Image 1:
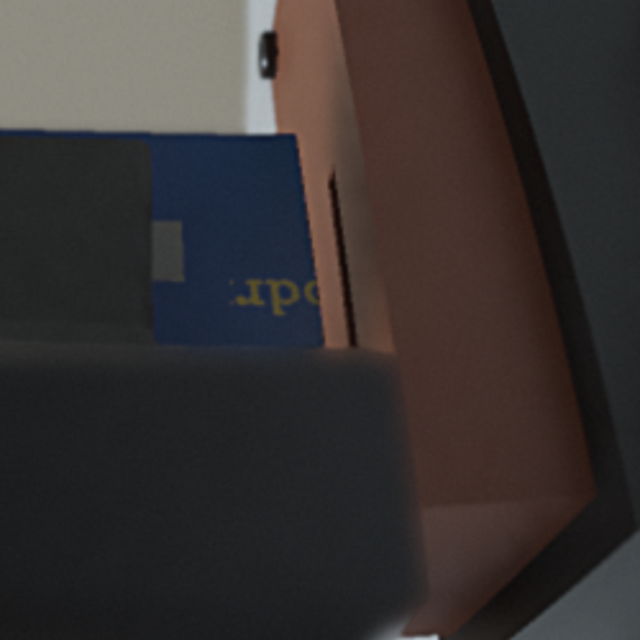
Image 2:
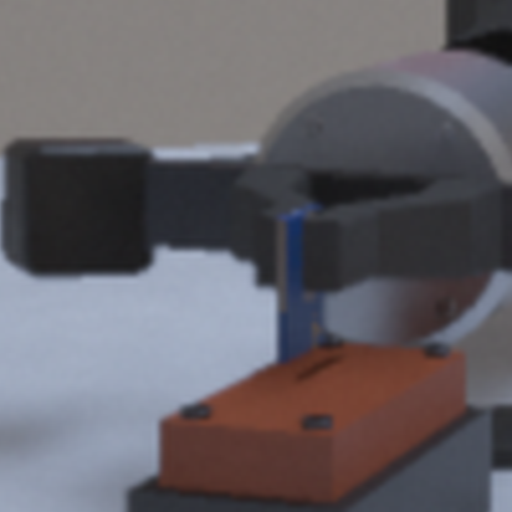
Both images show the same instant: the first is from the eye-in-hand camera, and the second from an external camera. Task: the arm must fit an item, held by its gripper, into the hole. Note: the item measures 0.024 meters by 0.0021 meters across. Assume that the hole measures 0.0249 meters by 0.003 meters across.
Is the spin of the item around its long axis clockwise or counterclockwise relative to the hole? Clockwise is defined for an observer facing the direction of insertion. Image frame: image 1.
counterclockwise

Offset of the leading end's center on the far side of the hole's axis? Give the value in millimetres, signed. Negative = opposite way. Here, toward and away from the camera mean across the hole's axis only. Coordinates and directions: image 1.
-1.6

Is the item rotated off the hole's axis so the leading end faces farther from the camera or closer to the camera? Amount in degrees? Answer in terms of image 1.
farther, 1°

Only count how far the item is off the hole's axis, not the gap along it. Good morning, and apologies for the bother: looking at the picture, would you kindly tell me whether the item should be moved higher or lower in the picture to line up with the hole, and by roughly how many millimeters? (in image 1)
Lower, by 3.6 mm
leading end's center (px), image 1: (309, 239)
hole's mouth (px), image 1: (344, 278)
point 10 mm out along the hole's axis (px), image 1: (236, 278)
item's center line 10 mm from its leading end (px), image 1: (198, 238)
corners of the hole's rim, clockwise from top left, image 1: (332, 163), (362, 391), (355, 407), (327, 182)
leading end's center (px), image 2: (300, 353)
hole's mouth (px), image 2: (318, 368)
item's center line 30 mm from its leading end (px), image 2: (300, 220)
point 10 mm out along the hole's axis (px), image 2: (318, 324)
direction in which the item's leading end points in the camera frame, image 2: [-0.03, 0.99, 0.15]
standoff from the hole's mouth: 3.6 mm
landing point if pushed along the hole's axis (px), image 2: (300, 368)
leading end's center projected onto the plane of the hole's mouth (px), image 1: (348, 239)

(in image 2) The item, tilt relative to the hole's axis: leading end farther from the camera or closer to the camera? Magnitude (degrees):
closer, 1°
